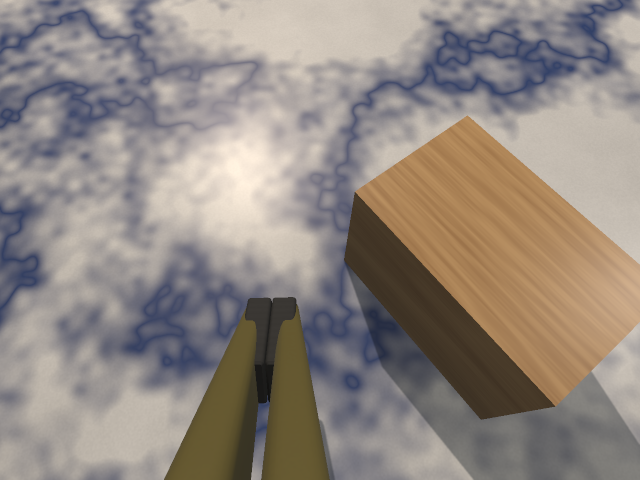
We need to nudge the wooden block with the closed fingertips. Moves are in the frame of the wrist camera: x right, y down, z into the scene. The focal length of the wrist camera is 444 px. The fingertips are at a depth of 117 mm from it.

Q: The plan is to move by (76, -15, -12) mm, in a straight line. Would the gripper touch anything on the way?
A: Yes.
